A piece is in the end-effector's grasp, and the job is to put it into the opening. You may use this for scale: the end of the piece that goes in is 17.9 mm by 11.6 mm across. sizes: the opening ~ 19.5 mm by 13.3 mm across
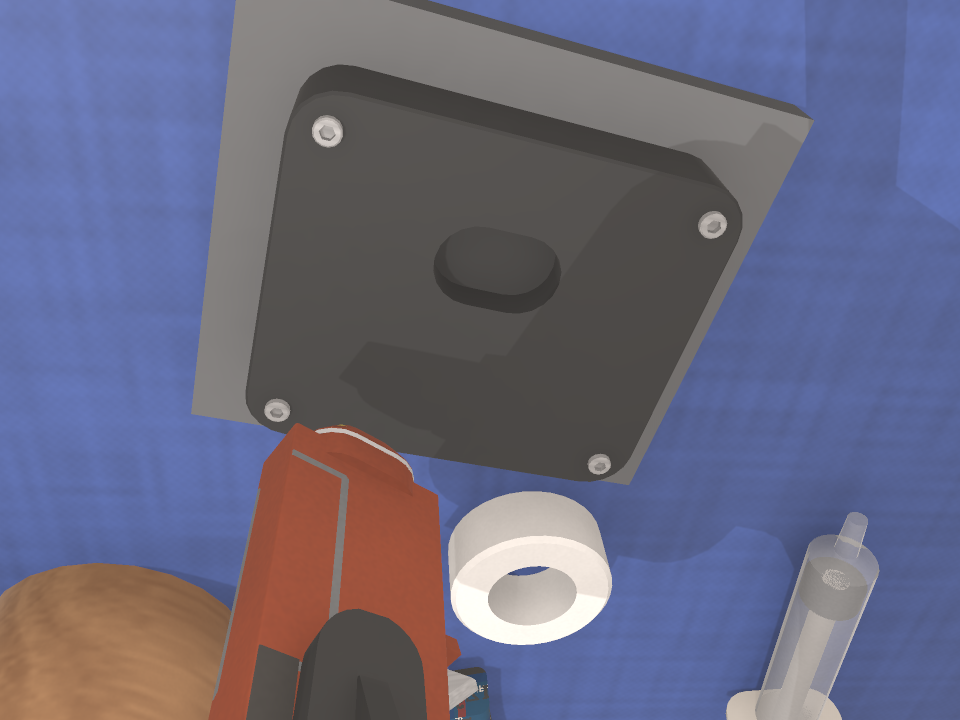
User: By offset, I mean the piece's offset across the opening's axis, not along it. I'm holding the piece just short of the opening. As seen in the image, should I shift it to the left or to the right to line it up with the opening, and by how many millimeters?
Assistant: To the right, 22.0 mm

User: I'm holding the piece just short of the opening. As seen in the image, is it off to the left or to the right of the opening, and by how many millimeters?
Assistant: To the left, 22.0 mm

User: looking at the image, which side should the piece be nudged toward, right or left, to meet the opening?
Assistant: right

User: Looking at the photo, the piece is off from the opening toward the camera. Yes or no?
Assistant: No

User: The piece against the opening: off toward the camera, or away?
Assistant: away

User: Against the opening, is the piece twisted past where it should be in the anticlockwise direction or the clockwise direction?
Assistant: clockwise

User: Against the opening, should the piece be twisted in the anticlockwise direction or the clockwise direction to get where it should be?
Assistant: anticlockwise
